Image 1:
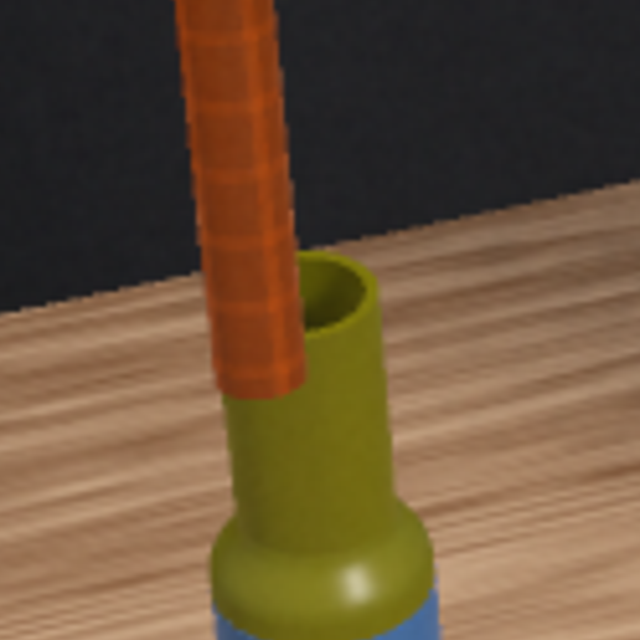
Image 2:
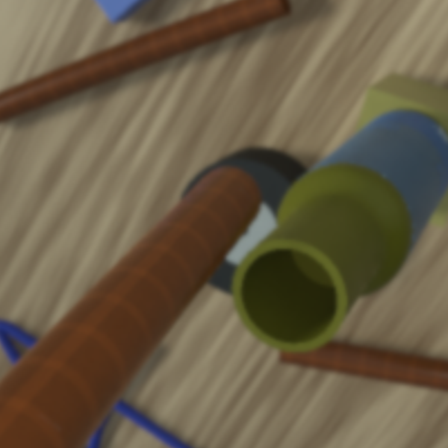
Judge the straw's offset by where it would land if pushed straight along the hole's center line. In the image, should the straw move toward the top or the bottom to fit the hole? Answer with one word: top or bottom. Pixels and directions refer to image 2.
bottom
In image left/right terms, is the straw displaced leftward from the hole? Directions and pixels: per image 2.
Yes
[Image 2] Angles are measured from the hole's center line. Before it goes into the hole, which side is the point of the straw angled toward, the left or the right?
It's angled toward the left.
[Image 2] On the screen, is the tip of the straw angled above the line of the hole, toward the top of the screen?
Yes
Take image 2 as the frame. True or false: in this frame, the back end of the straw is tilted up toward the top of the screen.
False
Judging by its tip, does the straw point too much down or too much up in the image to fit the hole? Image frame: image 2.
up
